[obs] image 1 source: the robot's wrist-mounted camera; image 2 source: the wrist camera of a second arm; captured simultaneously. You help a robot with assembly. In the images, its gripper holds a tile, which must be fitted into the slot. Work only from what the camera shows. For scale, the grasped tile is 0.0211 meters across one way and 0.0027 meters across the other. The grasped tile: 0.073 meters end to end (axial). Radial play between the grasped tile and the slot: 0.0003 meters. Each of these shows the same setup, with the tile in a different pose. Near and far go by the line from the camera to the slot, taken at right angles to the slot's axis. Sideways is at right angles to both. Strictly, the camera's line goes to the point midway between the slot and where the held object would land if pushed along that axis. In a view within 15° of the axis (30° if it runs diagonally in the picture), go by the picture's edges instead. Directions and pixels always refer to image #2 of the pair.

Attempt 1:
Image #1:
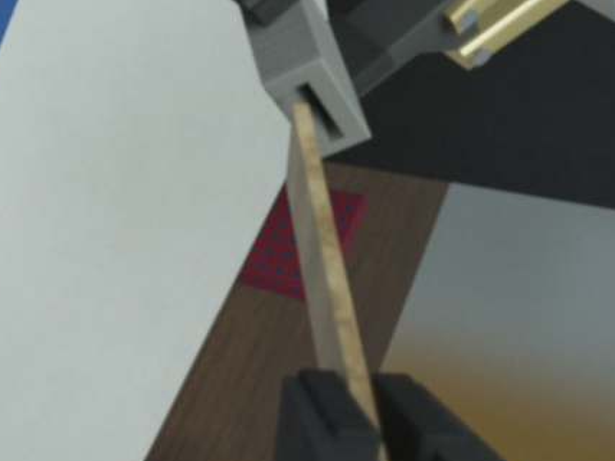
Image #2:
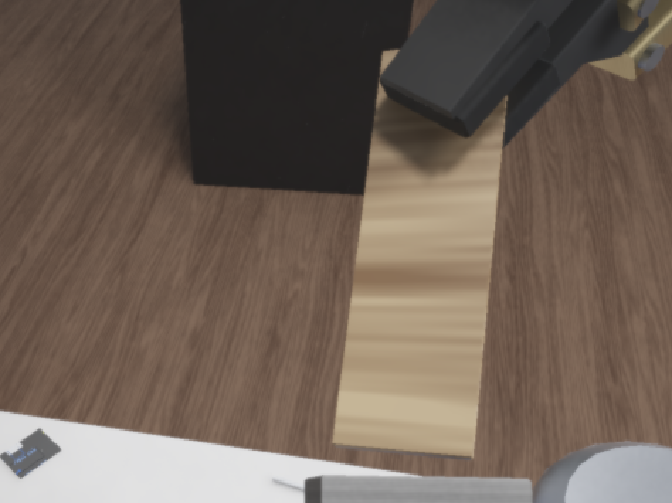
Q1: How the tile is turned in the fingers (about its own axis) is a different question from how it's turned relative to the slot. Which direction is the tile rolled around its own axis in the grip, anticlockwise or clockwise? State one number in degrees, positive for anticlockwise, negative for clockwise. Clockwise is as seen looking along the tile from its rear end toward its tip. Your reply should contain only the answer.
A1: 10
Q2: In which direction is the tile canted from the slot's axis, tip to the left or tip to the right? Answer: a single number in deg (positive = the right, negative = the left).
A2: -7
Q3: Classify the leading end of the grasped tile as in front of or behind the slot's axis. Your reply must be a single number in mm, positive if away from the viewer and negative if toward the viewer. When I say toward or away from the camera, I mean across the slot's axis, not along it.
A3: 5.7
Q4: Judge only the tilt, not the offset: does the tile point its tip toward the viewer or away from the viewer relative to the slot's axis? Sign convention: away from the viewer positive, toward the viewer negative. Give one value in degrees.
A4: -5

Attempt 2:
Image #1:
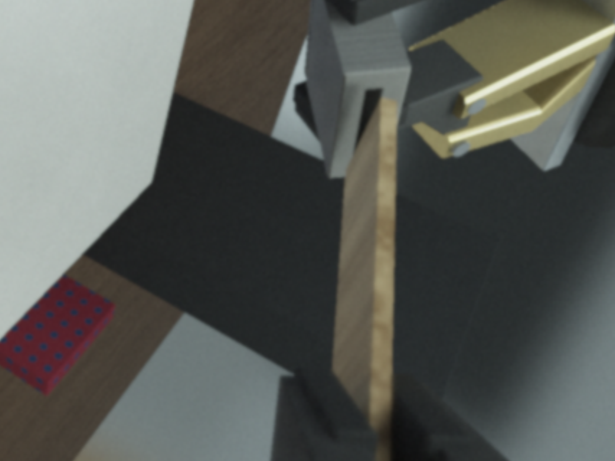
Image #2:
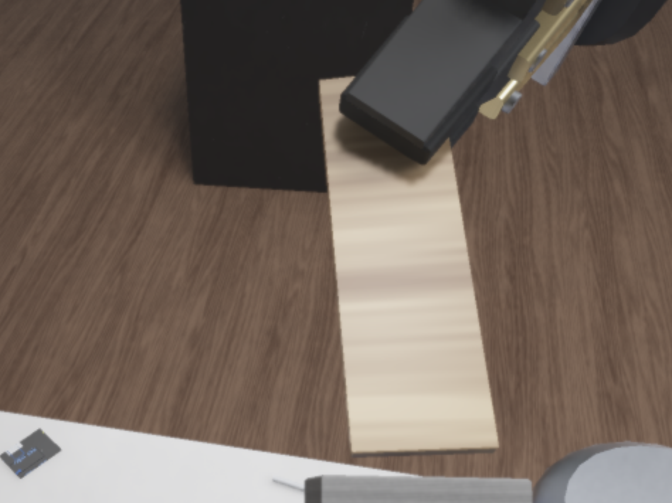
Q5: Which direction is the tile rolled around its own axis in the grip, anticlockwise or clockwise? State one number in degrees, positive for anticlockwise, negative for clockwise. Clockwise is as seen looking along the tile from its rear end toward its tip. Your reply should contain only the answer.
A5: 0
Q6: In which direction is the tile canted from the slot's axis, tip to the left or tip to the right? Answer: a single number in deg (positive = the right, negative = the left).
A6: 5
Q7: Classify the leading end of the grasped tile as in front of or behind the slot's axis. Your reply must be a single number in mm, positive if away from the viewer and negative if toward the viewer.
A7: 1.0
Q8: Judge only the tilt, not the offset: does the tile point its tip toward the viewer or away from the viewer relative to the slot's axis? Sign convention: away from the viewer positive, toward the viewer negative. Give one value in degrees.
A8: -12

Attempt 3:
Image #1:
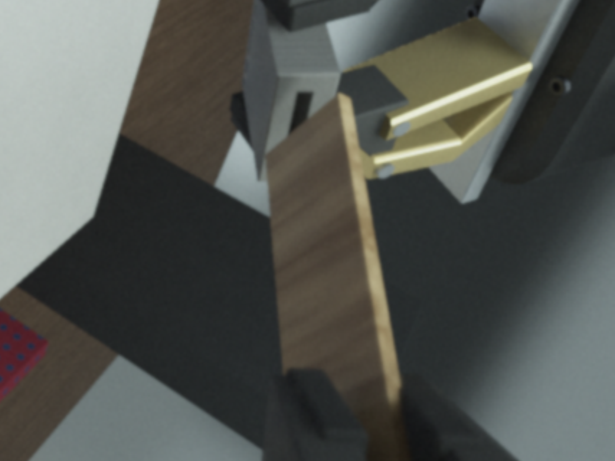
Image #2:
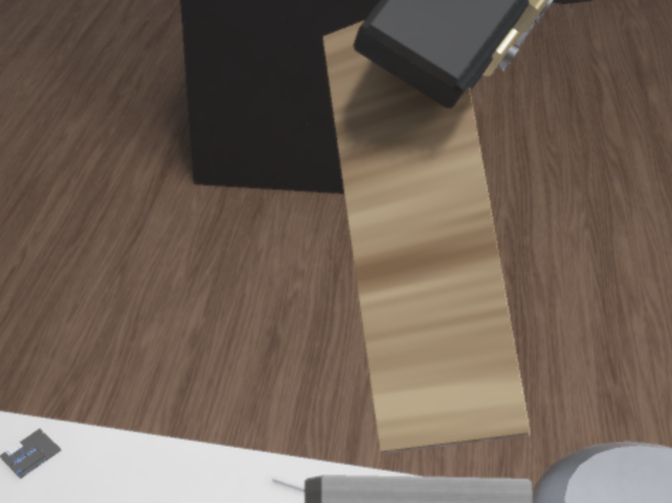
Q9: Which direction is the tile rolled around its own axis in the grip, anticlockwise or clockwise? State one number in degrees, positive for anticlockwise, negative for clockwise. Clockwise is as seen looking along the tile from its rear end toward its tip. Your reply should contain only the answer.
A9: -25
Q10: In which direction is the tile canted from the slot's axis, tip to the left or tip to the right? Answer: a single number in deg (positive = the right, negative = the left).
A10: 6
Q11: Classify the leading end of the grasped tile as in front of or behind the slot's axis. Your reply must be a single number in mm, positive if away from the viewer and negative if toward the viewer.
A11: 2.5
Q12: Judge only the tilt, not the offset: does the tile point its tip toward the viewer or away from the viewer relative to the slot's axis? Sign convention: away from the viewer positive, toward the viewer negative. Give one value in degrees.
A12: 0

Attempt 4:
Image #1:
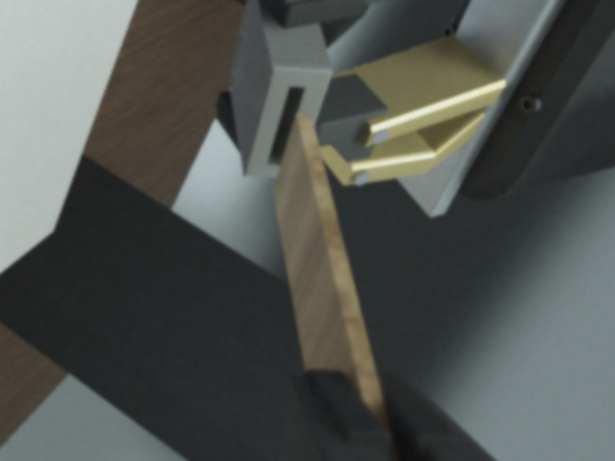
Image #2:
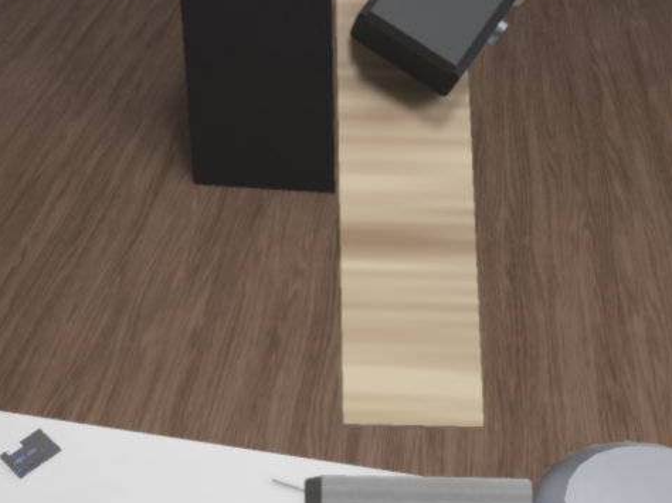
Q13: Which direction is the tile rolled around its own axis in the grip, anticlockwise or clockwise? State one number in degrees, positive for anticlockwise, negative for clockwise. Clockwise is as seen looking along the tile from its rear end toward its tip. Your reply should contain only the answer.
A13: 0
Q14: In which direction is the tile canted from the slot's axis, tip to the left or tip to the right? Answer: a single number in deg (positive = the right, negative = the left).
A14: 0
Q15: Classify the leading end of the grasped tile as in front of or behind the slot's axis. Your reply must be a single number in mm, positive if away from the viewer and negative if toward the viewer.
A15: 0.0
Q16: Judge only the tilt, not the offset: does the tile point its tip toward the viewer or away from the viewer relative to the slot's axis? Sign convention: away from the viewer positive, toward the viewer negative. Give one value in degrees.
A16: 0

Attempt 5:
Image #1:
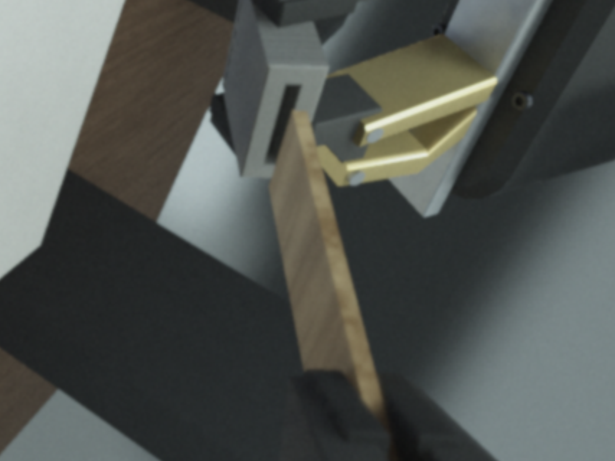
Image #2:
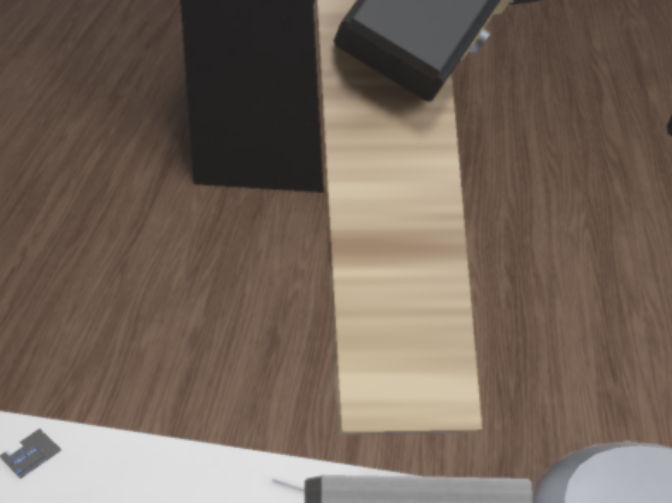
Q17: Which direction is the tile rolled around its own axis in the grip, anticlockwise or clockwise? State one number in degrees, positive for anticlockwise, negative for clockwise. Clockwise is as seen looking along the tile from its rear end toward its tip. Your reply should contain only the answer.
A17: 0
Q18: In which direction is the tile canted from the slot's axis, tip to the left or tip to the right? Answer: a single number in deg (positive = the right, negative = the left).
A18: 2
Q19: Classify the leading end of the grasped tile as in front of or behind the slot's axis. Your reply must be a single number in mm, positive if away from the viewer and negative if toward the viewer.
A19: 0.1
